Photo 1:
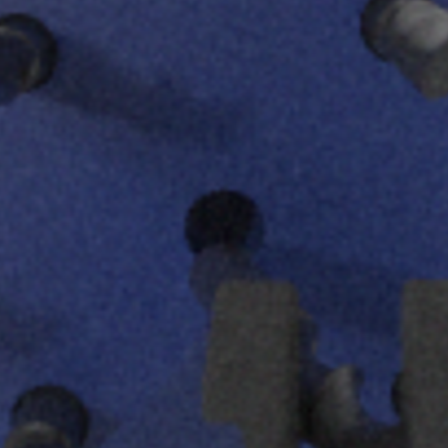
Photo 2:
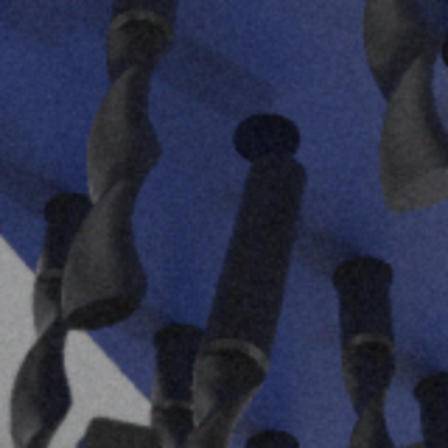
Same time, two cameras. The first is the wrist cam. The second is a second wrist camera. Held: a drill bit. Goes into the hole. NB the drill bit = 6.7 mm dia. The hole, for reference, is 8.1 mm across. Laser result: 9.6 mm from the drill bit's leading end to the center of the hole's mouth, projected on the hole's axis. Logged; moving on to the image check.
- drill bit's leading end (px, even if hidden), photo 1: (222, 277)
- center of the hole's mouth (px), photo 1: (224, 228)
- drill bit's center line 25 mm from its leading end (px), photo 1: (267, 330)
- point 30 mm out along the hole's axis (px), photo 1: (221, 284)
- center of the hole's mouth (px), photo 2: (266, 139)
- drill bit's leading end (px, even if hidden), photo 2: (278, 173)
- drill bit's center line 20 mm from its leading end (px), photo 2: (249, 295)
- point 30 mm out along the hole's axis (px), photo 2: (265, 327)
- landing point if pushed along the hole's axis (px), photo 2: (277, 120)
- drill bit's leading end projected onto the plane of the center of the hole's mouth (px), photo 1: (223, 259)

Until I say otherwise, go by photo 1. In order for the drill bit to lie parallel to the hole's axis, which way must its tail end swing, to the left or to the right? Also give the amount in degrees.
9° left

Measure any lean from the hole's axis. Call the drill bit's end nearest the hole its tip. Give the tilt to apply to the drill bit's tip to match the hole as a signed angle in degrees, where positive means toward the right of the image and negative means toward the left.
+9°

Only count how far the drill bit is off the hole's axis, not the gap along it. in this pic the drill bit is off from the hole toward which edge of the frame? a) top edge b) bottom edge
b

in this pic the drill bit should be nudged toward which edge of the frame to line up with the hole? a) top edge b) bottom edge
a
